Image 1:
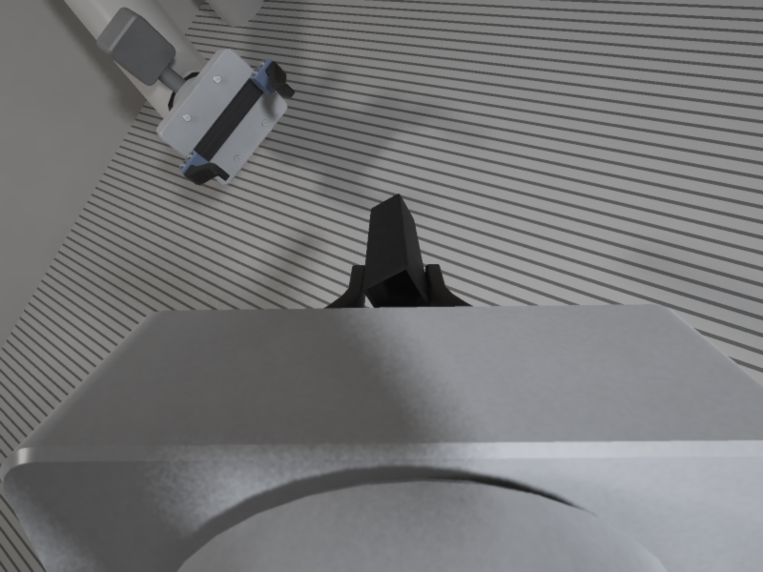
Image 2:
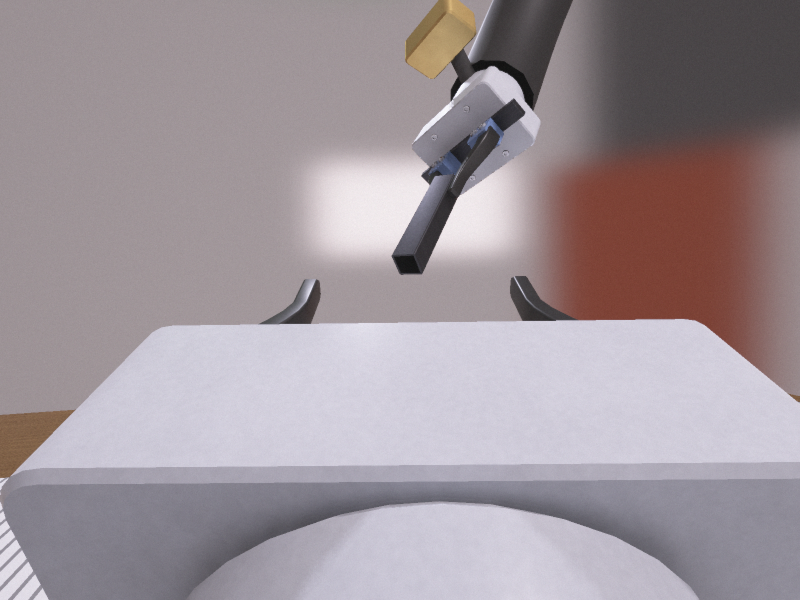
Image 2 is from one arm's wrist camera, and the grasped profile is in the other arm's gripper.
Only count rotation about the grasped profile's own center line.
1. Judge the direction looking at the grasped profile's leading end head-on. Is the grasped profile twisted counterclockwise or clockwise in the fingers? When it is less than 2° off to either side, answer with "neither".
Clockwise
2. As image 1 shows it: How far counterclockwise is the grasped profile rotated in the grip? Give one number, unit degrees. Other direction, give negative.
29
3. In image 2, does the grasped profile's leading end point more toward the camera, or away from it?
Toward
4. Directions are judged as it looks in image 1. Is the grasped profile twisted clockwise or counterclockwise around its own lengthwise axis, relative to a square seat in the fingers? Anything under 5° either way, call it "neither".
Counterclockwise
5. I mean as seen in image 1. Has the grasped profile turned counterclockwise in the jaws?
Yes
